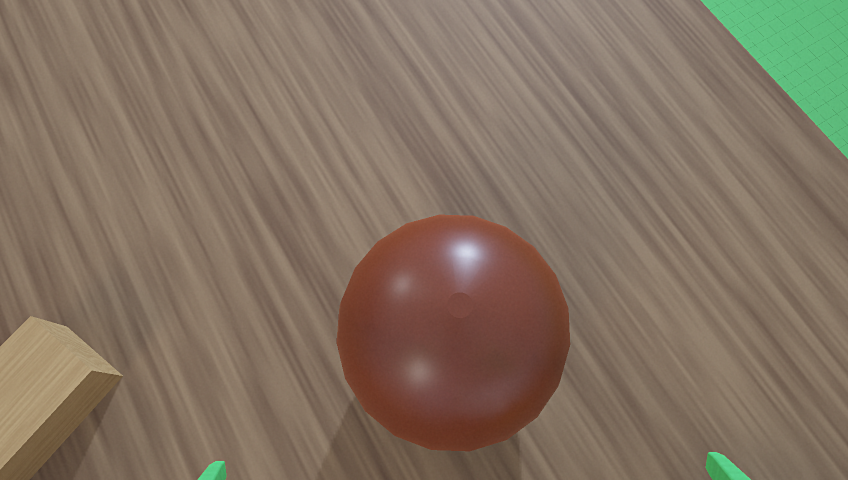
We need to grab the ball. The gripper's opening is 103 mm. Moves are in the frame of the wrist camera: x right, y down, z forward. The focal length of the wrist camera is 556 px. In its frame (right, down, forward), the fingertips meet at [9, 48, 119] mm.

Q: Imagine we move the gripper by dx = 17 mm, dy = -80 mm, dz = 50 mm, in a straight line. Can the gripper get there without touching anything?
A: Yes
